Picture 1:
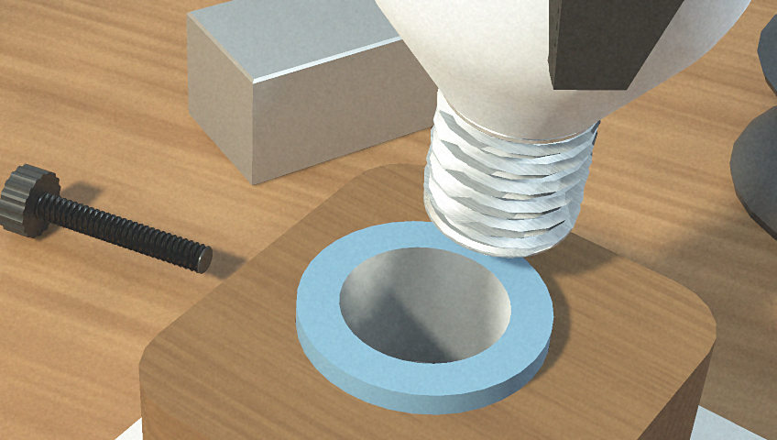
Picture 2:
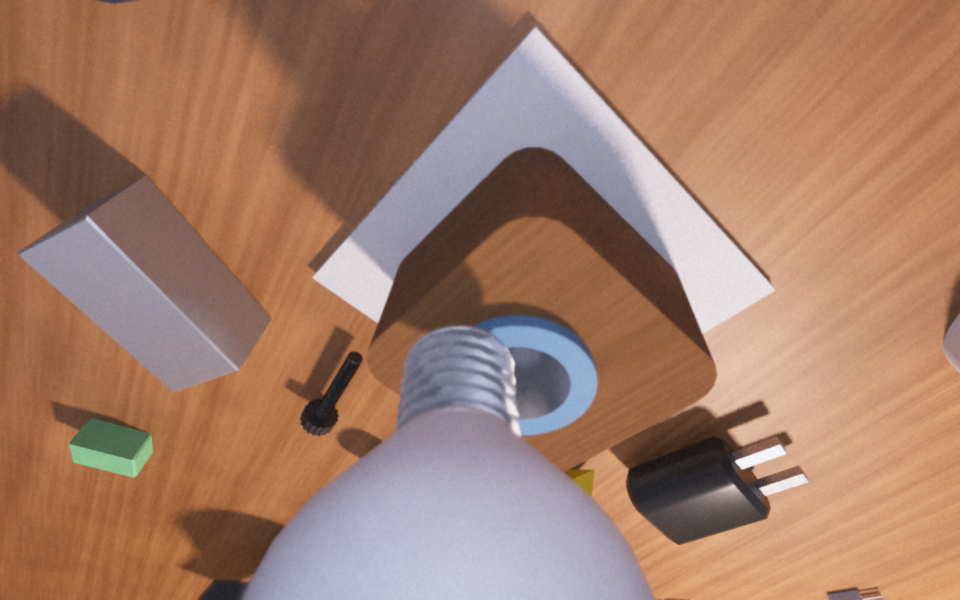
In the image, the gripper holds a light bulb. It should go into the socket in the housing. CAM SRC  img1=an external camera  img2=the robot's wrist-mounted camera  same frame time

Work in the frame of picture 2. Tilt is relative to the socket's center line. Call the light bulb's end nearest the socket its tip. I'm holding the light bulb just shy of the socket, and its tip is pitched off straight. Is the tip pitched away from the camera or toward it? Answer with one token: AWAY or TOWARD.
AWAY
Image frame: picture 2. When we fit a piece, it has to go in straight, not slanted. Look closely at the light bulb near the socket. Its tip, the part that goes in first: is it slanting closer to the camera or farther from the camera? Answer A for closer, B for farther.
B
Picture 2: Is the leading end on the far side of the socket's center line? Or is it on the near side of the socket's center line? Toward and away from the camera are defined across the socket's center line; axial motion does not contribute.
Near side
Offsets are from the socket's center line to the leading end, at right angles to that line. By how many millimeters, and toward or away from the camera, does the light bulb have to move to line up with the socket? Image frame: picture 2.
12.9 mm away from the camera.
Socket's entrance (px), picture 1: [425, 303]
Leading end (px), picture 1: [499, 205]
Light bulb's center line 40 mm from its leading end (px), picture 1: [538, 7]
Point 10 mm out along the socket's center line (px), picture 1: [430, 254]
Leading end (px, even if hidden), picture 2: [459, 364]
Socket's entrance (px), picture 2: [518, 385]
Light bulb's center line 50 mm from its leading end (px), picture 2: [453, 580]
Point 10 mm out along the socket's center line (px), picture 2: [517, 415]
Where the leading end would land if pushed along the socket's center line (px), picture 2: [462, 343]
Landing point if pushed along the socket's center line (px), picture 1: [494, 240]
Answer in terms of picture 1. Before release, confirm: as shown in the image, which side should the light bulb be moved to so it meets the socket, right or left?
Left
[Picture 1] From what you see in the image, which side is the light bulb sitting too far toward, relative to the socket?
The right
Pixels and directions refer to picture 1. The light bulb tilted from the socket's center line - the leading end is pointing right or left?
Left
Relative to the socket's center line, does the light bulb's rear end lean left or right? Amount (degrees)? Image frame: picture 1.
Right, 3°
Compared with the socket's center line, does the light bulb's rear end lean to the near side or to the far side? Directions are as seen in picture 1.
Near side
